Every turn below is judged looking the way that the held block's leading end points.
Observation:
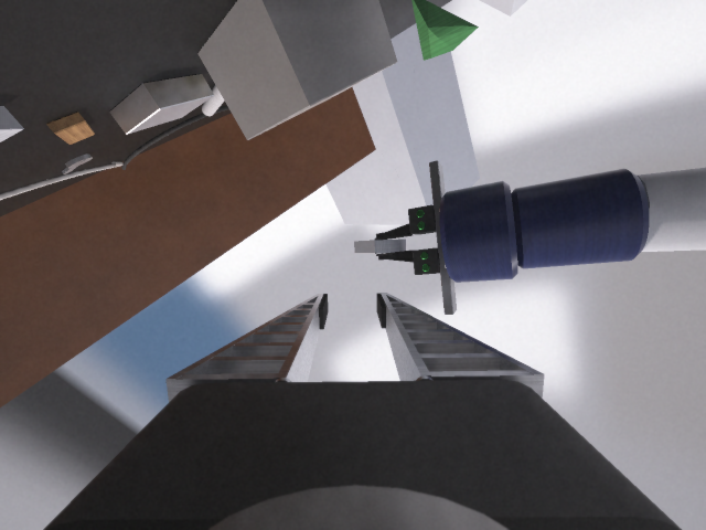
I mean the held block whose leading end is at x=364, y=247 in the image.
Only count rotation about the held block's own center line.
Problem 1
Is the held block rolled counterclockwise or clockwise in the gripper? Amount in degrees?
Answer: 5° counterclockwise
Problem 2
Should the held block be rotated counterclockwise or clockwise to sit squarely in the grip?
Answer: Clockwise
